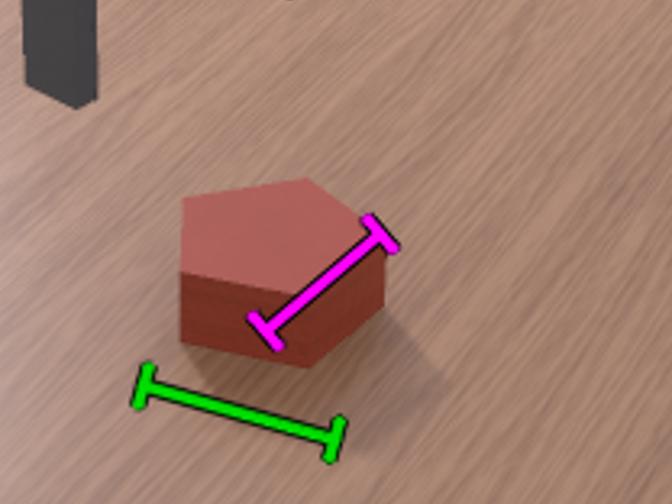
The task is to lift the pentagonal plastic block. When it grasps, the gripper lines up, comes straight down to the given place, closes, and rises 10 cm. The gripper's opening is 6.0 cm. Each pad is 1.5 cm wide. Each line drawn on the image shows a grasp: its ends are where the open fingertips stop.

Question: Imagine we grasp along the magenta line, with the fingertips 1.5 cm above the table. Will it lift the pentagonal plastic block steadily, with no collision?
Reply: Yes.
